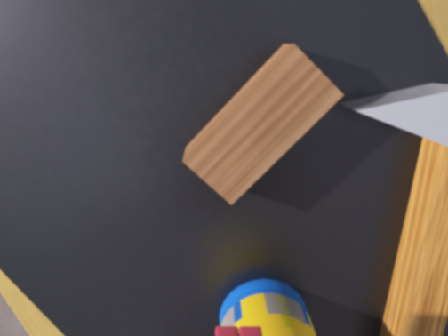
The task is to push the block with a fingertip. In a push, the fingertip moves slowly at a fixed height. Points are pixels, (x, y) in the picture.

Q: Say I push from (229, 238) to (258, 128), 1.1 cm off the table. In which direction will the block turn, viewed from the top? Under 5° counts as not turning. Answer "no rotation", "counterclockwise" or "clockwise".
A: clockwise
